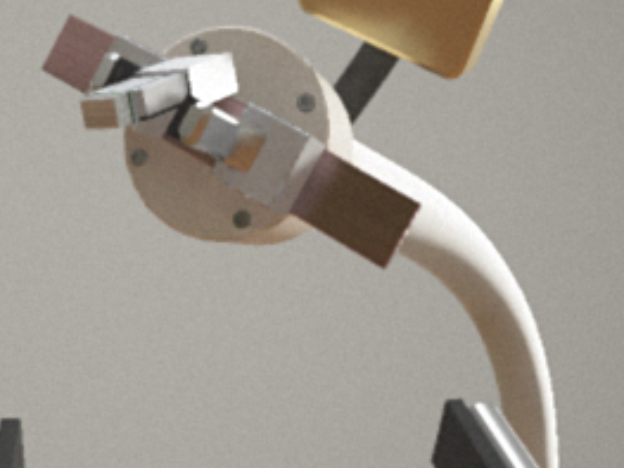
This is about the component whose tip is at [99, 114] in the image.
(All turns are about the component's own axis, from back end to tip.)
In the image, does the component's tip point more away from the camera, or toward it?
Toward

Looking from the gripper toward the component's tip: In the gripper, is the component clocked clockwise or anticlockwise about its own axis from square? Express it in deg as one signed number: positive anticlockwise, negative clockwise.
-30

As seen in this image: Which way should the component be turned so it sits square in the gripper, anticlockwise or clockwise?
Clockwise

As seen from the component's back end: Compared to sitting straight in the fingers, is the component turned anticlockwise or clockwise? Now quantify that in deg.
30 deg clockwise
